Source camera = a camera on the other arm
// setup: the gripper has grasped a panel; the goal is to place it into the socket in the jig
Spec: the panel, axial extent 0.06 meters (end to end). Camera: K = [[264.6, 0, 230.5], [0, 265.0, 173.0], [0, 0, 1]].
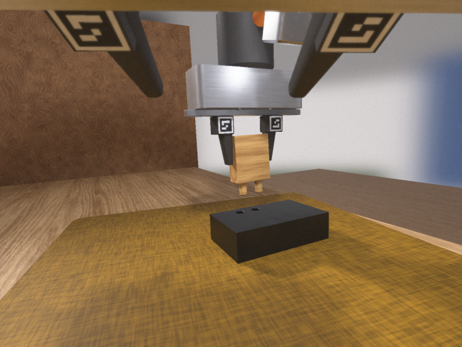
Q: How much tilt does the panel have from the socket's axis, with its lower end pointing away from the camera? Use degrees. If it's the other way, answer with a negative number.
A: 0

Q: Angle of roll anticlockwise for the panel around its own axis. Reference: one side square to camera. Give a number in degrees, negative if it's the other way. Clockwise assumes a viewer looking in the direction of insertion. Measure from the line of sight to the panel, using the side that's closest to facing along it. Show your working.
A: Across its lower end, its midline runs from (240, 195) to (261, 191)
Square to the camera, that would run from (238, 193) to (264, 192)
So it's rolled about 30° anticlockwise
So: +30

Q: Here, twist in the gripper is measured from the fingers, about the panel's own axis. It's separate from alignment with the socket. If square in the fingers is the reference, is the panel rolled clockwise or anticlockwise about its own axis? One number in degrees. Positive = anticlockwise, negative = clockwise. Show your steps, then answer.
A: Across its lower end, its midline runs from (240, 195) to (261, 191)
Square in the fingers, that would run from (240, 195) to (261, 191)
So it's rolled about 0°
So: 0

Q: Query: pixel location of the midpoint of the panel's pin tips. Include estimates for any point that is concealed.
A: (251, 193)

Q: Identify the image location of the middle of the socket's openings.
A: (247, 210)

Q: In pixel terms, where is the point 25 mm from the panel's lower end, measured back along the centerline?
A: (249, 169)

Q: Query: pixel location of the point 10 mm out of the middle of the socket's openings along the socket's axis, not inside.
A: (247, 201)

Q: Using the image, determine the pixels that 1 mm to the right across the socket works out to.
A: 0.9

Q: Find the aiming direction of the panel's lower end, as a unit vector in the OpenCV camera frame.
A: [0.07, 0.99, 0.14]

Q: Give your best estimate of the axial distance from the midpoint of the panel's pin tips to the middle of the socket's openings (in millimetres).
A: 20.0

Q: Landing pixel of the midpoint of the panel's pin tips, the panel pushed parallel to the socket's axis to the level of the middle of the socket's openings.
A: (252, 211)

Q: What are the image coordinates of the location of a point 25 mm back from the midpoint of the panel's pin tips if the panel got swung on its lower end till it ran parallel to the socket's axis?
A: (250, 169)
